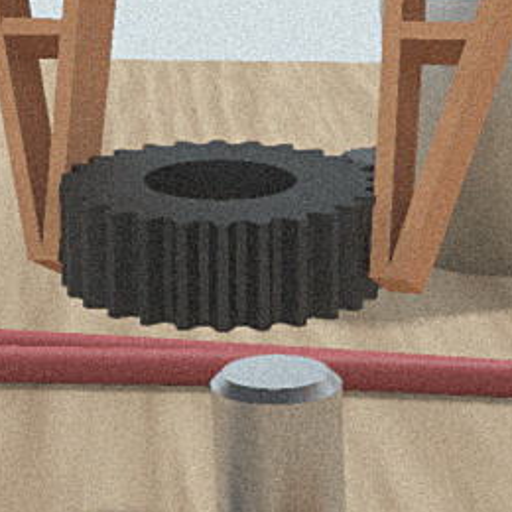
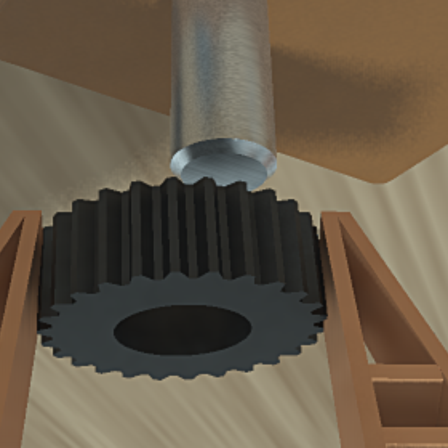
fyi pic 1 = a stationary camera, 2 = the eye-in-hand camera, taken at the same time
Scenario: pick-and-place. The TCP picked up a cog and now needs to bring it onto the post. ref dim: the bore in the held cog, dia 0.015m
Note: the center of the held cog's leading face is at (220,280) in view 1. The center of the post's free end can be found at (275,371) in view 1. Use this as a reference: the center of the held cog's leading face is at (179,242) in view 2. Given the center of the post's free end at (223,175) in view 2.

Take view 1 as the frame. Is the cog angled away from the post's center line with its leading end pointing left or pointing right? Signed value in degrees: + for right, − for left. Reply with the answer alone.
-2
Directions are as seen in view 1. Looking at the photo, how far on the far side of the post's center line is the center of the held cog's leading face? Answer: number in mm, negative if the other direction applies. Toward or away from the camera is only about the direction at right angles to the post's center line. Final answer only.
2
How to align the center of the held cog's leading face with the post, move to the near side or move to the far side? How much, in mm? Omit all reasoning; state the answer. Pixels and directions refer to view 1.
2 mm to the near side
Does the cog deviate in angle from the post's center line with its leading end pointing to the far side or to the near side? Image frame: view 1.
far side
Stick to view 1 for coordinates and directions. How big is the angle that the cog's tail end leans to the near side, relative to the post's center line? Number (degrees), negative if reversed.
2
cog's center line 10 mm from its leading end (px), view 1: (219,182)
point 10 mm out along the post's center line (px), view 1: (271,273)
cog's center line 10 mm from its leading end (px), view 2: (182,329)
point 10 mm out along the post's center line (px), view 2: (226,253)
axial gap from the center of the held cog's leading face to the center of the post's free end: 9 mm
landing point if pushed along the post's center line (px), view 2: (179,173)
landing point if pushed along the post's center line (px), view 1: (224,366)
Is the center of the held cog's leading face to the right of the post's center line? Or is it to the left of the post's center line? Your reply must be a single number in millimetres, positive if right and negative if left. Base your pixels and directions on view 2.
-5
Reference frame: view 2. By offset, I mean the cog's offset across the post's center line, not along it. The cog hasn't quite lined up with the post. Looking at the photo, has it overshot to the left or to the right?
It has overshot to the left.
